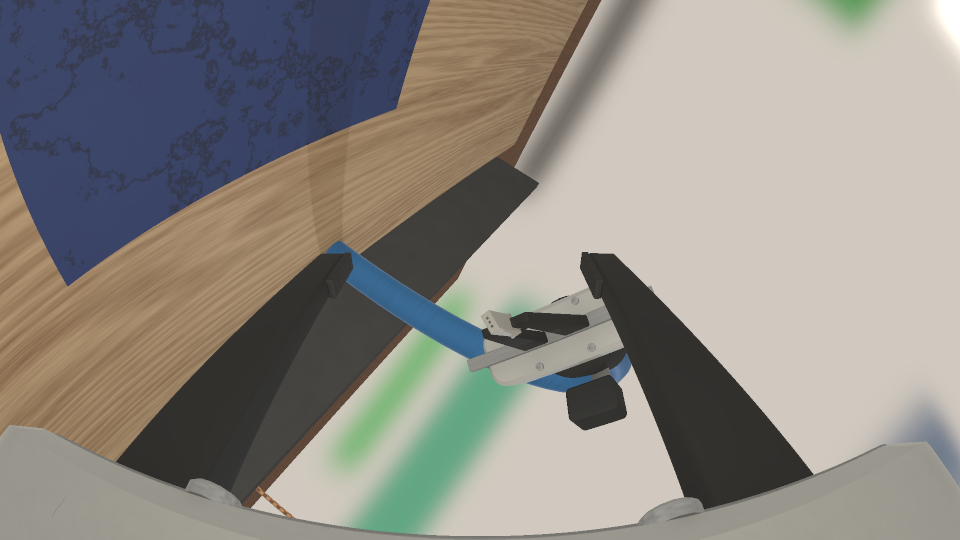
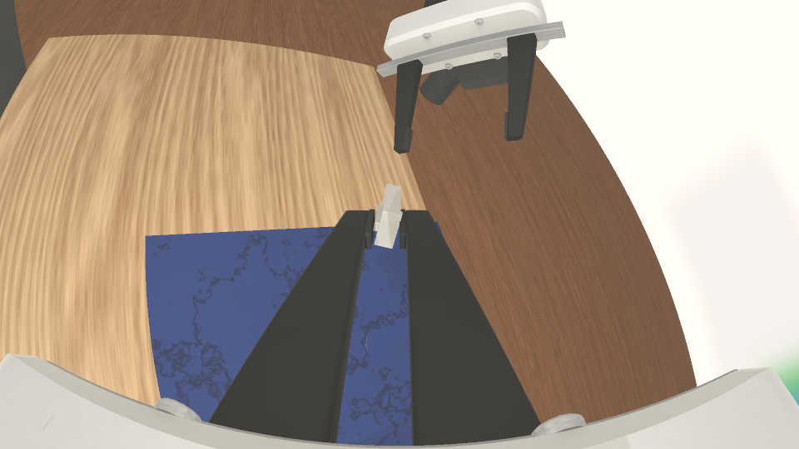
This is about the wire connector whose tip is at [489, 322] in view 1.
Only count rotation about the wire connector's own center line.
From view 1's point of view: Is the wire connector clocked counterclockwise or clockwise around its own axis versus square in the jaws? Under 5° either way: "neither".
counterclockwise
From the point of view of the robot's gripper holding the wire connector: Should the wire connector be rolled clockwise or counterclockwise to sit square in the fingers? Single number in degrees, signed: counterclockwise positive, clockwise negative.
15
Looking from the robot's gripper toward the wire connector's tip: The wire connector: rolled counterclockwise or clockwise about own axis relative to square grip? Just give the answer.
clockwise
